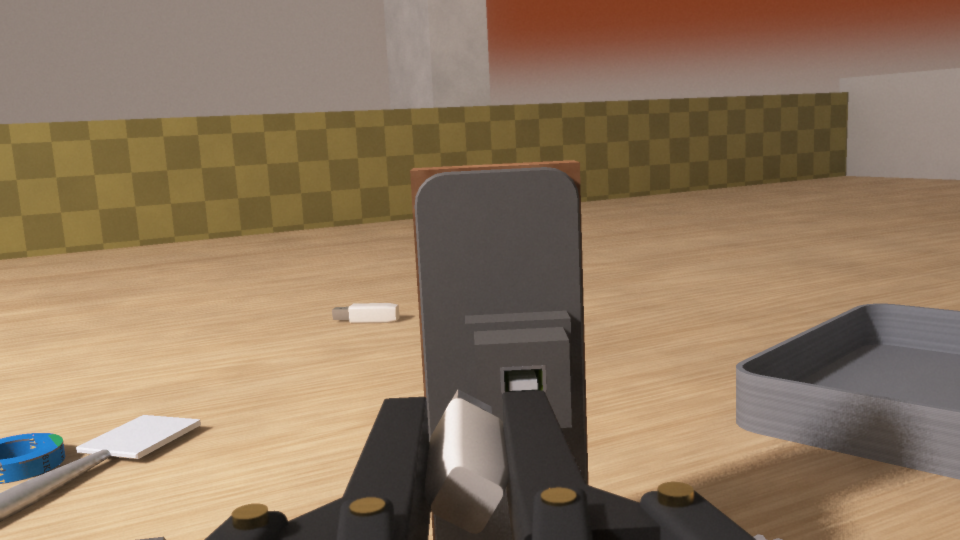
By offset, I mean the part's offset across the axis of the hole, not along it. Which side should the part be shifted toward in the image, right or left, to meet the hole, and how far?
Right, 13 mm
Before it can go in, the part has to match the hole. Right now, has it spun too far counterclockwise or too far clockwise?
clockwise
